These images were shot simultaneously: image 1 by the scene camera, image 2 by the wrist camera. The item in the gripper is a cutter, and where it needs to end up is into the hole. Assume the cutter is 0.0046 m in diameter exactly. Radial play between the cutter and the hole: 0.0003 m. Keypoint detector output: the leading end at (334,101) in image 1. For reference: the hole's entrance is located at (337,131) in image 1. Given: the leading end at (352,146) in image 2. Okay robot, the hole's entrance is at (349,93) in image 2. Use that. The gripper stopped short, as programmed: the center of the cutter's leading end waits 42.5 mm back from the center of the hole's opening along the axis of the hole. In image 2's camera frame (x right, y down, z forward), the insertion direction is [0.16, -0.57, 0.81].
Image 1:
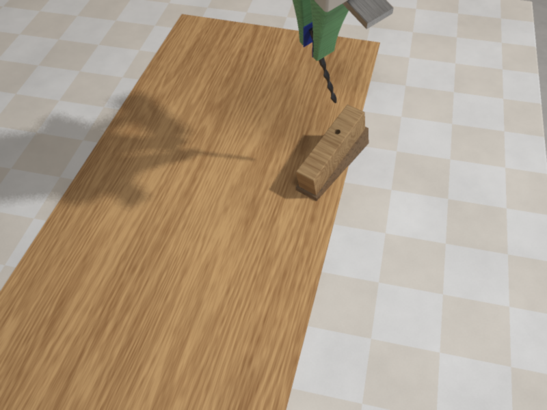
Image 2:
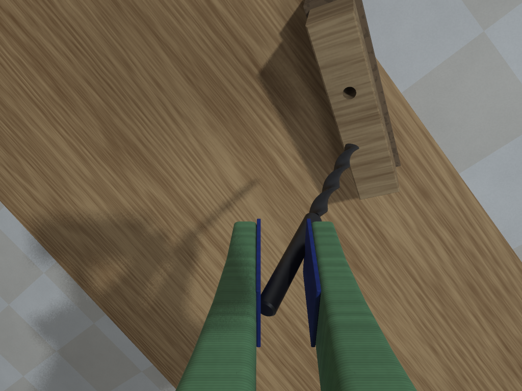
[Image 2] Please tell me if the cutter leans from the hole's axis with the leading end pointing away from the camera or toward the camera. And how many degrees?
0°

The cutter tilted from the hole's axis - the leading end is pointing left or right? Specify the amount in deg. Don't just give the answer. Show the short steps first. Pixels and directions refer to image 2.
Leading end at (352,146)
50 mm back along its center line: (298,246)
If it were straight, that would be at (353,251)
The difference has a component of 55.1 px left
At about 4.29 px/mm, that's 55.1 / 4.29 = 12.8 mm
Its tail end leans asin(12.8 / 50) = 15° that way, so its leading end points right
Answer: Right, 15°

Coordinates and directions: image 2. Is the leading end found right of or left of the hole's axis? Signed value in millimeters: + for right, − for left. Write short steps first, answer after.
Leading end at (352,146), hole at (349,93)
Gap along the axis ≈ 42.5 mm
Pushed straight in, it lands at (351,94)
Its miss has a component of 2.1 px right
Scale that way ≈ 2.58 px/mm
Offset = 2.1 / 2.58 = 0.8 mm
Answer: 0.8
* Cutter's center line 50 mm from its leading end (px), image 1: (318,51)
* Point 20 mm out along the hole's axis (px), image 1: (336,117)
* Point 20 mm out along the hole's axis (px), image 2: (349,114)
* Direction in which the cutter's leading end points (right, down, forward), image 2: [0.40, -0.56, 0.72]
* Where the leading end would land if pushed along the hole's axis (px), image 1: (337,132)
